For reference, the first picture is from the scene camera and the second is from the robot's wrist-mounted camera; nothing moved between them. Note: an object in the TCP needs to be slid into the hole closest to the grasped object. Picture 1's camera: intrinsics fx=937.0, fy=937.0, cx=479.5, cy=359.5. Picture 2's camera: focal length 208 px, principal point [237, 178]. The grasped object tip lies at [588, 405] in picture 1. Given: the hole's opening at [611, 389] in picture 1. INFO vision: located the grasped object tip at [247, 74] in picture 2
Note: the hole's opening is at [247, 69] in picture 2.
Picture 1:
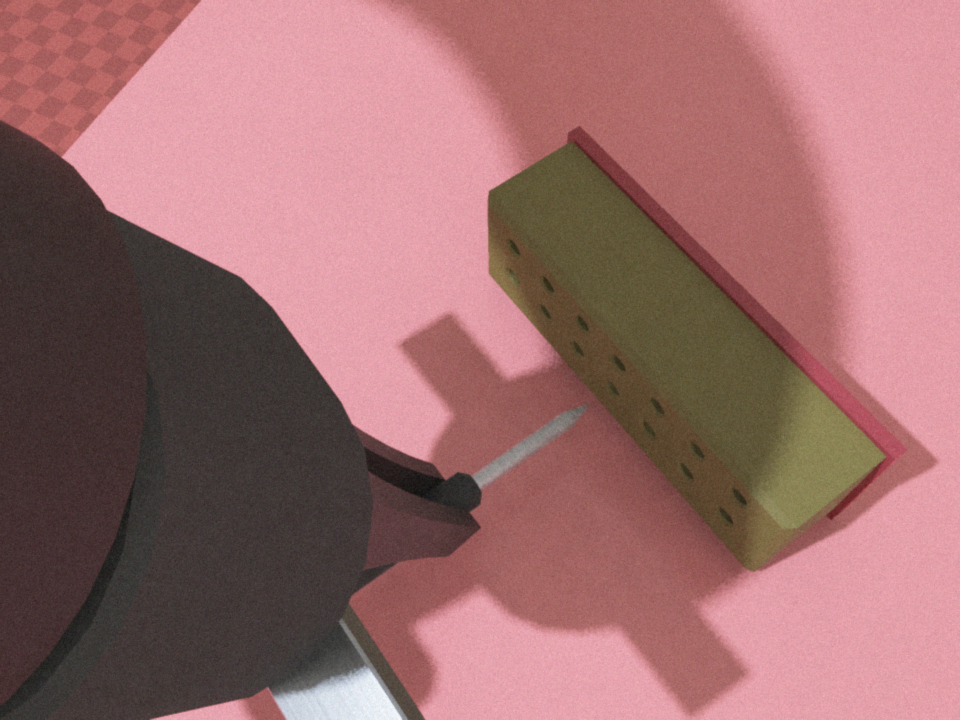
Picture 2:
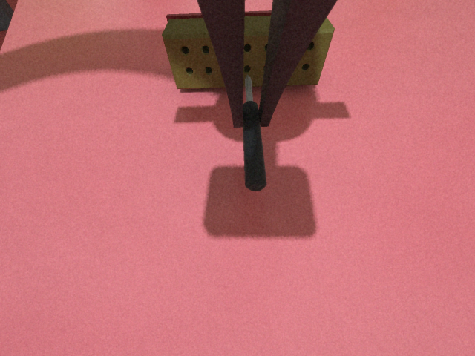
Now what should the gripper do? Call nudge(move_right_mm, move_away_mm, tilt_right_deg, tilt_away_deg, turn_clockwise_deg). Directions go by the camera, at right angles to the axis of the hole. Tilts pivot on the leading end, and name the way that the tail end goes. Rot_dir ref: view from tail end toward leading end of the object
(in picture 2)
nudge(0.0, 0.2, 0, 0, 0)
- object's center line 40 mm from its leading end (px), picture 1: [470, 487]
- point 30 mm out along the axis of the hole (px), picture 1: [525, 449]
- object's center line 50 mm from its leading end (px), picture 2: [250, 117]
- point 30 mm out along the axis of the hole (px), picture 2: [248, 91]
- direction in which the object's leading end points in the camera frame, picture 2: [-0.01, -0.82, 0.58]
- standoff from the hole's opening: 8 mm
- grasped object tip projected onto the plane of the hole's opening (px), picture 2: [247, 69]
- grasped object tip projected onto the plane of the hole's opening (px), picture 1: [611, 388]

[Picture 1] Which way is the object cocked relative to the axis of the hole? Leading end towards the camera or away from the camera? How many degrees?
0°
